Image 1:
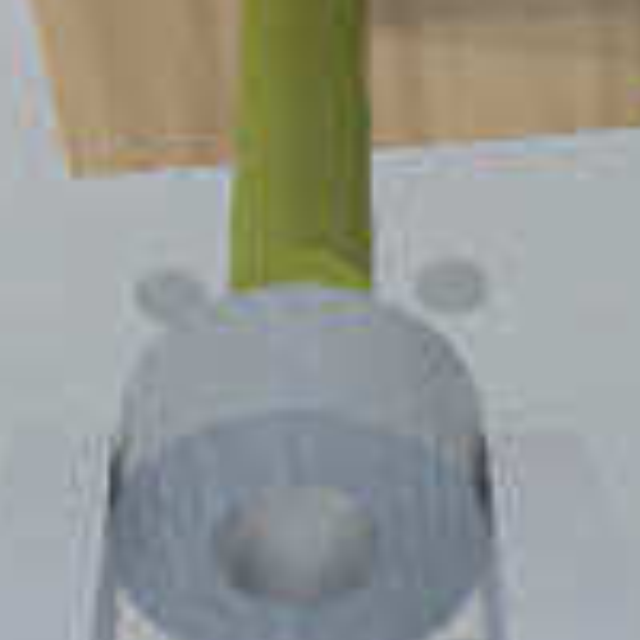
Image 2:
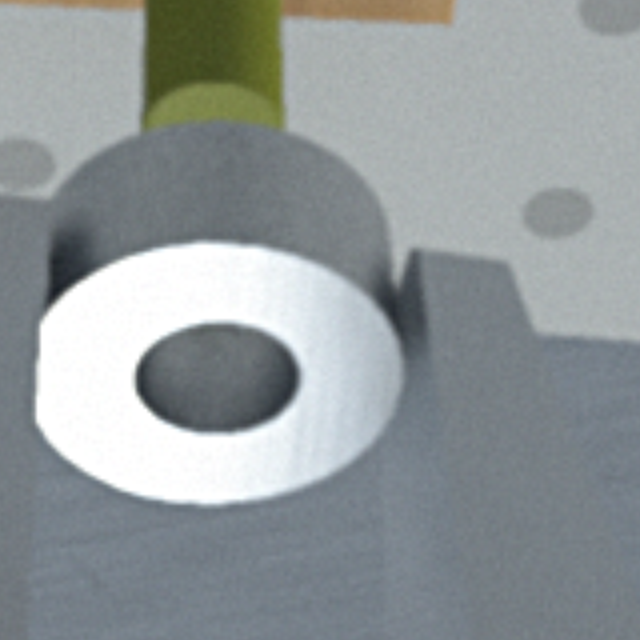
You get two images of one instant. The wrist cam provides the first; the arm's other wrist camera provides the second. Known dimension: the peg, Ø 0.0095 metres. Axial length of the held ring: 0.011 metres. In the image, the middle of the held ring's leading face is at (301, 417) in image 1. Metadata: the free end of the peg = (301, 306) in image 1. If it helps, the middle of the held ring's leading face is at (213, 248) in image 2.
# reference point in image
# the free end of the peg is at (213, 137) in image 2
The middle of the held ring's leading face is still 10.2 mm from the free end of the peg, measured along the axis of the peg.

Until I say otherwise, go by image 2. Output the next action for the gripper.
It's lined up and straight, so push it straight on.
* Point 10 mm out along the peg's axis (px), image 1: (301, 415)
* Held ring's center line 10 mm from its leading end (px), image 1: (298, 537)
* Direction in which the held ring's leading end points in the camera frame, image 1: [0.01, -0.61, 0.79]
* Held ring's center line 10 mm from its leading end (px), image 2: (215, 369)
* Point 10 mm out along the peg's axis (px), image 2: (213, 246)
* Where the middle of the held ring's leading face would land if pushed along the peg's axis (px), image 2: (213, 137)
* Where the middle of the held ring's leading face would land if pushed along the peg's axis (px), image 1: (301, 306)
